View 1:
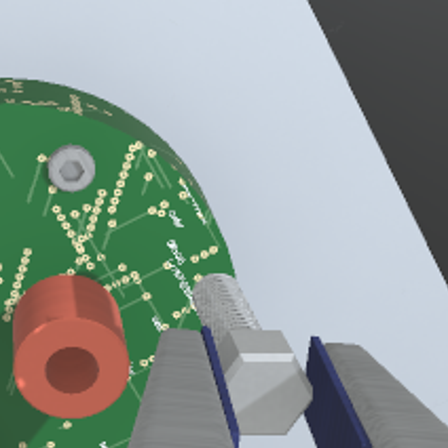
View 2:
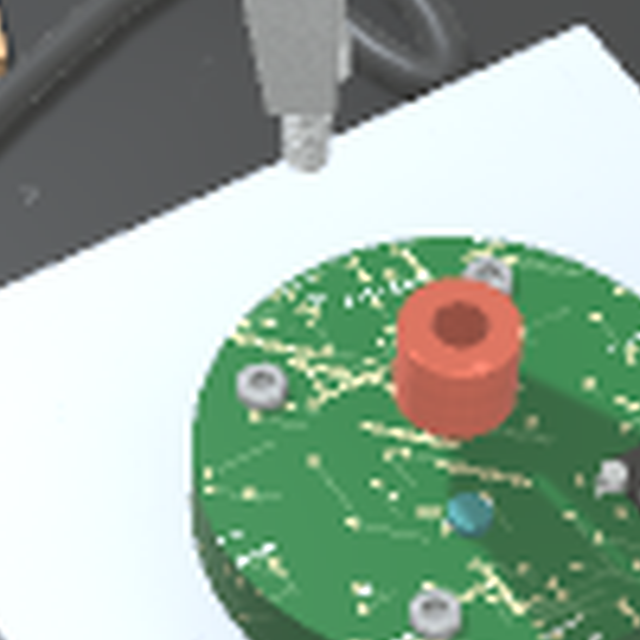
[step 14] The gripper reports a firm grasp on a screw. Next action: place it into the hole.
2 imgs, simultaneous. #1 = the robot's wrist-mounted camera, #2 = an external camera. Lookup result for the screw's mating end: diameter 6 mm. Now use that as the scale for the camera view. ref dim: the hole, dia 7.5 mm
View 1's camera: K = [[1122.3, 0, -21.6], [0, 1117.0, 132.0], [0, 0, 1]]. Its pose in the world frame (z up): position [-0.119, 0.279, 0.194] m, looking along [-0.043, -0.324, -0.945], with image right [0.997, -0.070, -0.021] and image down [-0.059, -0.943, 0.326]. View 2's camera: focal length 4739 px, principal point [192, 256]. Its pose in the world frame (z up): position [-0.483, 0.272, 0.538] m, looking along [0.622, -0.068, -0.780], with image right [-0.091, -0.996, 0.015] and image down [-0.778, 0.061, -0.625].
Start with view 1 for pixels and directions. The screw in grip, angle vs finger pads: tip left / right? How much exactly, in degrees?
Left, 5°
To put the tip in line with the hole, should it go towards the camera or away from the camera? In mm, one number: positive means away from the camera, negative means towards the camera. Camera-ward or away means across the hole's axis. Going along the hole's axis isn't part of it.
15.2
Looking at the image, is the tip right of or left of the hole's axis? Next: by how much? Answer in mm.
Right, 20.2 mm
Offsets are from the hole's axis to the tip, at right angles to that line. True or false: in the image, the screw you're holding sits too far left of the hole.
False
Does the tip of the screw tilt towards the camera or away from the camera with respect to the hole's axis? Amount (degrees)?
Away, 1°
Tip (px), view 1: [215, 294]
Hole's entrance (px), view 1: [71, 370]
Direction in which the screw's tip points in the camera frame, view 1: [-0.01, -0.31, 0.95]
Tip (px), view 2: [307, 157]
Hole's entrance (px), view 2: [460, 324]
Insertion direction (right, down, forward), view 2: [-0.01, 0.63, 0.78]
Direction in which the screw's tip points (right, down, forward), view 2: [0.01, 0.65, 0.76]
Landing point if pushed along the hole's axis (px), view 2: [303, 229]
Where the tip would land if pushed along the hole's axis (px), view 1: [196, 242]
